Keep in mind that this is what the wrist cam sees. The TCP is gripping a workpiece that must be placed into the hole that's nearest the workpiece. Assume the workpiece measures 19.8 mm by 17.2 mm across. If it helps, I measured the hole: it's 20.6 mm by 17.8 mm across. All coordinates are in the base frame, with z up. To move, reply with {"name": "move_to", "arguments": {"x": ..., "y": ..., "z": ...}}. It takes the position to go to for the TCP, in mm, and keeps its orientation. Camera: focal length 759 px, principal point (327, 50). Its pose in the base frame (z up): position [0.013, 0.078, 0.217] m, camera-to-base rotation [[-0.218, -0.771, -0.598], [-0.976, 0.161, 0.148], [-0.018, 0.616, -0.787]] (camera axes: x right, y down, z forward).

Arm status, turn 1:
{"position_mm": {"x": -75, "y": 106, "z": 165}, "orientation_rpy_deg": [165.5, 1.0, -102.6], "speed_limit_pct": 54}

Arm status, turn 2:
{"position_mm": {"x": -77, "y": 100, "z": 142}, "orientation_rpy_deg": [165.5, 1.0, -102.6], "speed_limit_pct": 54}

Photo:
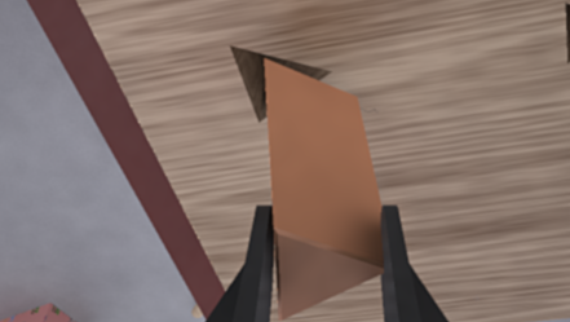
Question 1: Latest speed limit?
54%
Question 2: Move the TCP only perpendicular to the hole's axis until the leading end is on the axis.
{"name": "move_to", "arguments": {"x": -77, "y": 105, "z": 142}}
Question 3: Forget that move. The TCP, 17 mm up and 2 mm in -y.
{"name": "move_to", "arguments": {"x": -77, "y": 98, "z": 159}}
